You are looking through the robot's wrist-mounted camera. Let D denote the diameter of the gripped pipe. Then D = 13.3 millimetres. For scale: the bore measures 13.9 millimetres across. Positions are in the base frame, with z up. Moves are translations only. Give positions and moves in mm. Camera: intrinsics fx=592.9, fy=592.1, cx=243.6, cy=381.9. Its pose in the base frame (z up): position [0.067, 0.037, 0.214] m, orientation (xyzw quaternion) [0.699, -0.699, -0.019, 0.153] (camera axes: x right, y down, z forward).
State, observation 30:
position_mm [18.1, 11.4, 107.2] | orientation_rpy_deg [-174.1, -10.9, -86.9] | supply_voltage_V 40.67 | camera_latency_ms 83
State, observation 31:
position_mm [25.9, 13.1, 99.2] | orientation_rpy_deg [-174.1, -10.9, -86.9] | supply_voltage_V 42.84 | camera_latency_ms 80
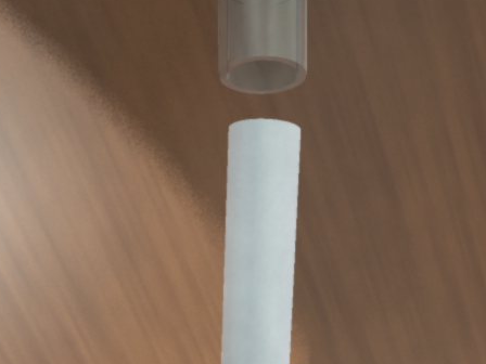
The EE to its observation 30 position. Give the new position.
[18.1, 11.4, 107.2]
